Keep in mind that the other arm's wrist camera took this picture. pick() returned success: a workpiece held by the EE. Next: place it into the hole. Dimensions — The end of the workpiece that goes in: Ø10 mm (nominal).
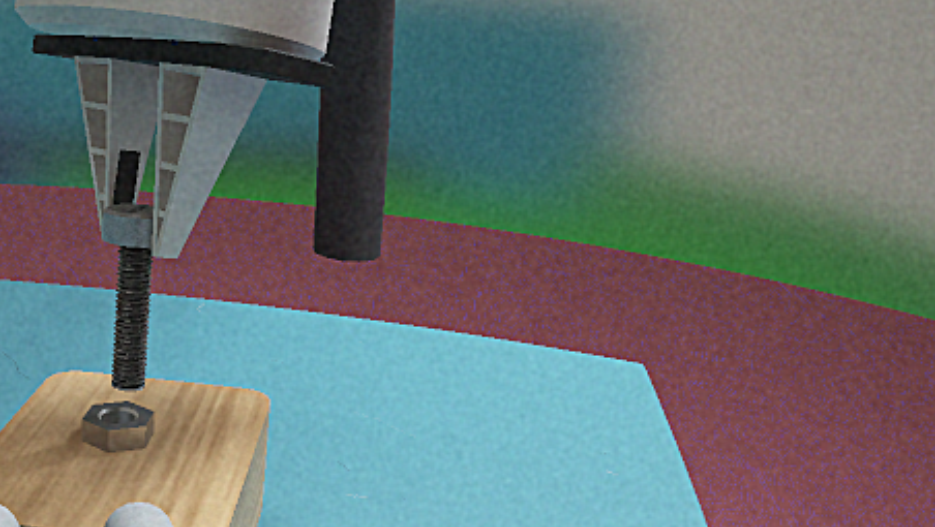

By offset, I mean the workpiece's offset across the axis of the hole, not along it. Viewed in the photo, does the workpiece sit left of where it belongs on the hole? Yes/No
No

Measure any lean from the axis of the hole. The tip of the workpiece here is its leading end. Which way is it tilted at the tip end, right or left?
left

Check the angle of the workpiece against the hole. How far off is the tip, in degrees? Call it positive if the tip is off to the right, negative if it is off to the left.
-3°

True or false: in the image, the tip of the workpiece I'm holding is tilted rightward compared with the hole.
False

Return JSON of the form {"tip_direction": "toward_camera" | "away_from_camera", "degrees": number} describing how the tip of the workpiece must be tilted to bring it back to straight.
{"tip_direction": "away_from_camera", "degrees": 3}

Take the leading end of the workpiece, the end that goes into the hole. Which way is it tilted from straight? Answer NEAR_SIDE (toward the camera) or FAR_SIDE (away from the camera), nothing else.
NEAR_SIDE

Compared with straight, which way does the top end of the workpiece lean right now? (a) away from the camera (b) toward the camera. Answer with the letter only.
a
